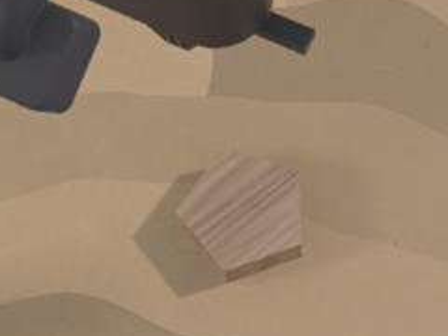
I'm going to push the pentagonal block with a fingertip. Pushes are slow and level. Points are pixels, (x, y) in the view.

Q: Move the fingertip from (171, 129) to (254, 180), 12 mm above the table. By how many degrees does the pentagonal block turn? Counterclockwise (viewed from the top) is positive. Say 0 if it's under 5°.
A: -29

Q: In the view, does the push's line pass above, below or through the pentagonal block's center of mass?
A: Above it

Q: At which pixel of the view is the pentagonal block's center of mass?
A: (245, 215)
